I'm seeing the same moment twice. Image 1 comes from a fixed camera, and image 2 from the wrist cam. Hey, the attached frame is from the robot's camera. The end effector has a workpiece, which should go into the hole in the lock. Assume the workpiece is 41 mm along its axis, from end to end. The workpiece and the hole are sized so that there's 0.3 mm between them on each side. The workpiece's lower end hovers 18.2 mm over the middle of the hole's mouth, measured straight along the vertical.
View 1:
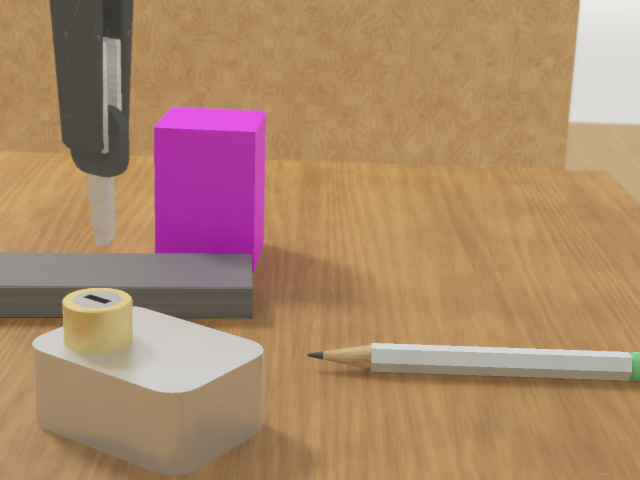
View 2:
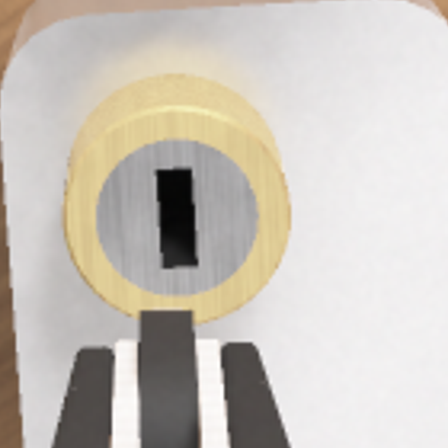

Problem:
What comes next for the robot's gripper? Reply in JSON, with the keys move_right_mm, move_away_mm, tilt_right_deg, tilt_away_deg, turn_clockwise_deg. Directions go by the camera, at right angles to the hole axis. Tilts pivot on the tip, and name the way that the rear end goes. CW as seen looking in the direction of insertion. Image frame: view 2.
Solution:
{"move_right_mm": 1.3, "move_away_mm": -3.6, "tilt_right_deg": 0, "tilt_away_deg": 0, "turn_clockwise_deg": -2}
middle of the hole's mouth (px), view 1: (97, 299)
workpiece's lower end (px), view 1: (101, 244)
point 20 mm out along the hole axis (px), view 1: (95, 235)
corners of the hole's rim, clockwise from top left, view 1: (82, 297), (90, 294), (112, 301), (104, 304)
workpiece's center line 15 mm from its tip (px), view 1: (100, 194)
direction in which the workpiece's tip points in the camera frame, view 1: [-0.03, 0.95, 0.31]
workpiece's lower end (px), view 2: (166, 324)
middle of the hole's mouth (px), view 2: (176, 218)
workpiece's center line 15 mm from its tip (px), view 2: (168, 390)
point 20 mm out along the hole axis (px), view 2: (180, 287)
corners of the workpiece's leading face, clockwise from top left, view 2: (149, 309), (182, 308), (183, 339), (150, 340)
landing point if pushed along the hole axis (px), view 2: (164, 257)
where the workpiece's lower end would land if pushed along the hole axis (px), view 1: (103, 303)
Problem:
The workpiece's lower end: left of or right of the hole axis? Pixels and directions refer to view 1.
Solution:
right
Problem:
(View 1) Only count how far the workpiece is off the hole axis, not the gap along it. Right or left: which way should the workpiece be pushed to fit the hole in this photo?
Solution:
It should be pushed to the left.
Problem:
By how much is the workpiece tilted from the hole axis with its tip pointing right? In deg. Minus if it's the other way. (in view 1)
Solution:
0
